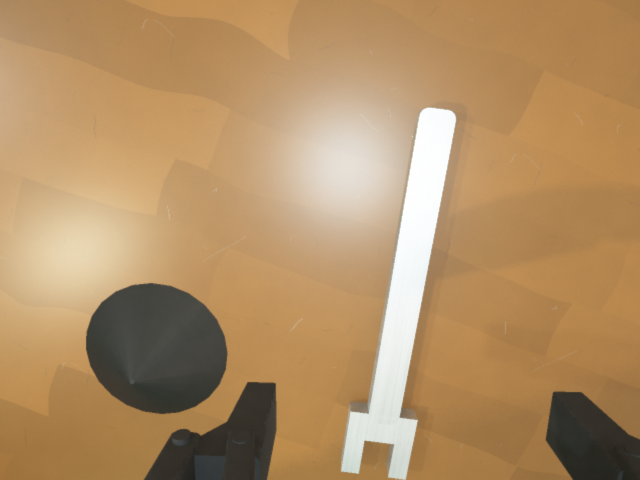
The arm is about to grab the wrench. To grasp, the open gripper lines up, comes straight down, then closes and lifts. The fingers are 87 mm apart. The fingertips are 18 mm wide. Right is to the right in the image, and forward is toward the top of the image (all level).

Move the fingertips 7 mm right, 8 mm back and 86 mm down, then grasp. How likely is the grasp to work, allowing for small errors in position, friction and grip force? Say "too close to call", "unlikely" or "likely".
likely
